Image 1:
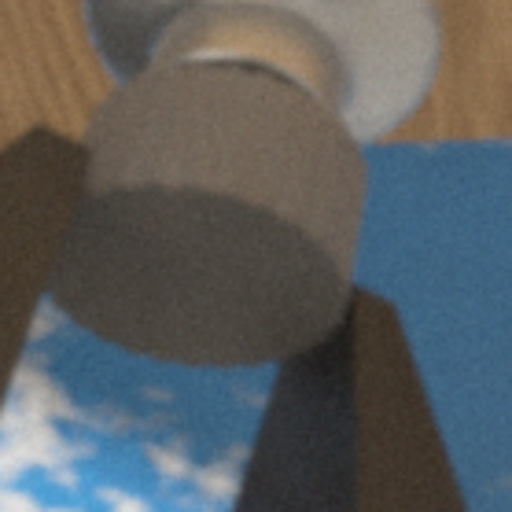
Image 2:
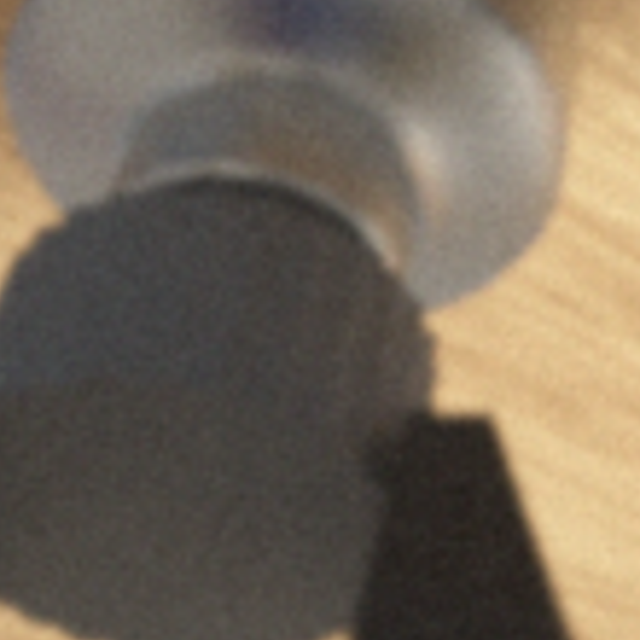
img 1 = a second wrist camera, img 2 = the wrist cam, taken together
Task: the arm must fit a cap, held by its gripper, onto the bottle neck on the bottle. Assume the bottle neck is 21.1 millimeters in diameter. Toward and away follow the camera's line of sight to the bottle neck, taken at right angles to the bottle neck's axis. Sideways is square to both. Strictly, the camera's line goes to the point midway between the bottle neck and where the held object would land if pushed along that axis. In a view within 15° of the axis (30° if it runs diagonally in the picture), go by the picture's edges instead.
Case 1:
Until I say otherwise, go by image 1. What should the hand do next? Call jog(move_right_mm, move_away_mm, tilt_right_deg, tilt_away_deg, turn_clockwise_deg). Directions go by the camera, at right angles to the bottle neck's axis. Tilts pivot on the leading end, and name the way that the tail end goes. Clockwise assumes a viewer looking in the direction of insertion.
jog(-0.4, 0.2, 0, 0, 0)
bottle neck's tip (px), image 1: [237, 127]
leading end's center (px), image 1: [229, 165]
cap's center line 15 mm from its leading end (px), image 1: [193, 284]
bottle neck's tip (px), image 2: [246, 282]
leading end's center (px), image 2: [224, 344]
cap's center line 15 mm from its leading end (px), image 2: [166, 532]
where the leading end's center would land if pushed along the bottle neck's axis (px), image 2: [242, 285]
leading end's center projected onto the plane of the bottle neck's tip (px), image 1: [241, 127]
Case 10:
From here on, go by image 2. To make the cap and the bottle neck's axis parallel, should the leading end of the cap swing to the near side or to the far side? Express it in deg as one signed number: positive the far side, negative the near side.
-0.1
